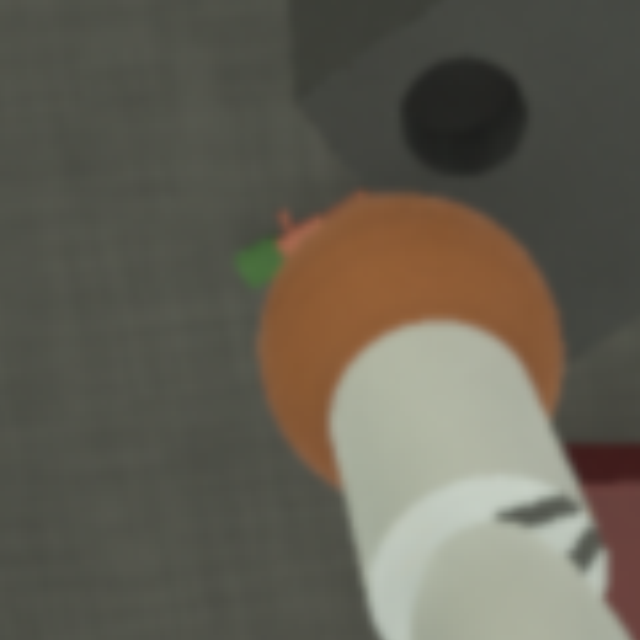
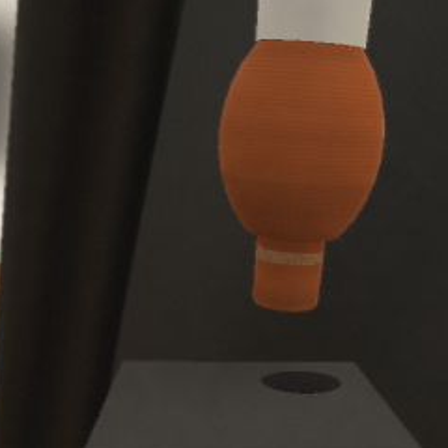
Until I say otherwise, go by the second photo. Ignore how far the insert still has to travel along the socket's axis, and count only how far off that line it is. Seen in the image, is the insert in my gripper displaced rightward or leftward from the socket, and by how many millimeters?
Leftward, 2.7 mm
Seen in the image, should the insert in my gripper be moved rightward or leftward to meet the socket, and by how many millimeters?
Rightward, 2.7 mm
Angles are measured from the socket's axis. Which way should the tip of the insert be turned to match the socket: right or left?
Right
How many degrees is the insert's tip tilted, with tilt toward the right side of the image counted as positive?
-3.5°
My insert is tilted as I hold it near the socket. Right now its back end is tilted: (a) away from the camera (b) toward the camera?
b
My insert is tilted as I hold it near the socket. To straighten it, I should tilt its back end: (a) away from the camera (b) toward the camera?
a
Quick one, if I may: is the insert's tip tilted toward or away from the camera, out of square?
Away
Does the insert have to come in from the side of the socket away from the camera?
Yes
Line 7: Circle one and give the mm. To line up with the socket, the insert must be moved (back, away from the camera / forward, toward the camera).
Forward, toward the camera, 10.2 mm
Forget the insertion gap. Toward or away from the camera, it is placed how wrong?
Too far away from the camera
